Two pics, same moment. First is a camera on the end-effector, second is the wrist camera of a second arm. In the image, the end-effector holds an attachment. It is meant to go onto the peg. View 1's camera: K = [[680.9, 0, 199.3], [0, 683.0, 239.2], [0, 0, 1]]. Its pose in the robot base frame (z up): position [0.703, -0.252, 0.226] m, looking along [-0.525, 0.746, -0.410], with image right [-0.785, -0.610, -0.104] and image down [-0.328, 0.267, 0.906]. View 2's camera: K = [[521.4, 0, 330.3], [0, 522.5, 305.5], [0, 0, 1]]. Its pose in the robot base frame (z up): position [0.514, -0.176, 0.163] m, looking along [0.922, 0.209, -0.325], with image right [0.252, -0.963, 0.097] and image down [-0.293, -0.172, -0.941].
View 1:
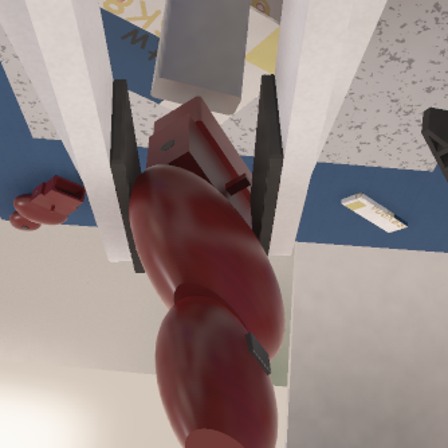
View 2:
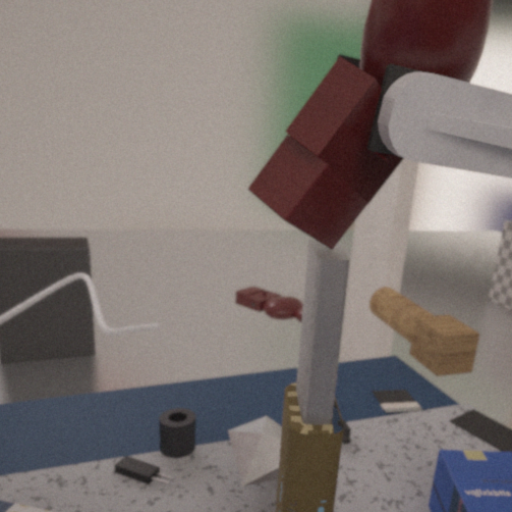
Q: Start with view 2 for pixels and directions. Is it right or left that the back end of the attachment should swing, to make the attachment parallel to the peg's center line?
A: Left
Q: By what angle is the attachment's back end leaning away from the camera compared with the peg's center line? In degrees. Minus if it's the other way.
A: 7
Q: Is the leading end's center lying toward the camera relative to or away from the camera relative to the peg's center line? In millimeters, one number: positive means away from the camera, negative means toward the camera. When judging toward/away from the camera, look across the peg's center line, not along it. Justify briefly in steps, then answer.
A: View 2: leading end at [292, 221], peg at [328, 249]
View 1: leading end at [204, 150], peg at [195, 97]
Let g be the gap along the axis, d the offset away from view 2's camera, and s the offset to the right in view 2
s ≈ -8.8 mm
In view 2 it looks 5.3 mm out along the axis: 0.98 g + 0.22 d + 0.01 s = 5.3
In view 1 it looks 3.6 mm across the axis (right is positive): -0.95 d + 0.3 s = 3.6
Solving: g = 7.0 mm, d = -6.6 mm
Answer: -6.6
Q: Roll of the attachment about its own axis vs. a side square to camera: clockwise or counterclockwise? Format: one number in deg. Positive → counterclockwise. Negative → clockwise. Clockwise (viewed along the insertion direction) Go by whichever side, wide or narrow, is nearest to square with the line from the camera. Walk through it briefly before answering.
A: Across its leading end, its midline runs from [274, 206] to [311, 237]
Square to the camera, that would run from [270, 204] to [314, 239]
So it's rolled about 32° clockwise
Answer: -32
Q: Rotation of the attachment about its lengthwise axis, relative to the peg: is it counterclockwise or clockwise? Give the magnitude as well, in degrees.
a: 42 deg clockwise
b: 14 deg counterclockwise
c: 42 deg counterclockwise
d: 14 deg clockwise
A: a
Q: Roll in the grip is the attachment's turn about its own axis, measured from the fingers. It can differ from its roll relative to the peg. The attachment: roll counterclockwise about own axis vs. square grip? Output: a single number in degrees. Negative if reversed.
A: 30
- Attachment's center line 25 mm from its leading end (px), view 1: [207, 204]
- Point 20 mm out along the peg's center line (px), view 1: [185, 175]
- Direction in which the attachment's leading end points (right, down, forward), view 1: [-0.02, -0.55, 0.84]
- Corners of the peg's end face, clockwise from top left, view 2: [308, 239], [337, 241], [351, 260], [317, 258]
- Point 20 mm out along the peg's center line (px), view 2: [336, 163]
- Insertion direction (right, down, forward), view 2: [-0.10, 0.94, 0.33]
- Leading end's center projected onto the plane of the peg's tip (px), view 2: [290, 252]
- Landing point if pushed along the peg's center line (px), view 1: [207, 125]
